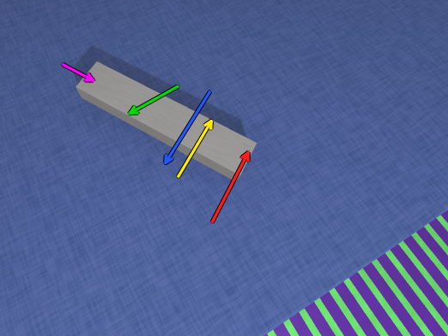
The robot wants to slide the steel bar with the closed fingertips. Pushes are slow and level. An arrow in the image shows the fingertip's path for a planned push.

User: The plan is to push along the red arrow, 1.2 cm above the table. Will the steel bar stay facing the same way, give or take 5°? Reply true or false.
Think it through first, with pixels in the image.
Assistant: The push goes from (212, 221) to (248, 152).
In the image, it goes mostly up.
The center of mass is at (163, 118).
The push's line passes right of the center of mass.
Pushing up, right of the center of mass, turns it counterclockwise.
Answer: false
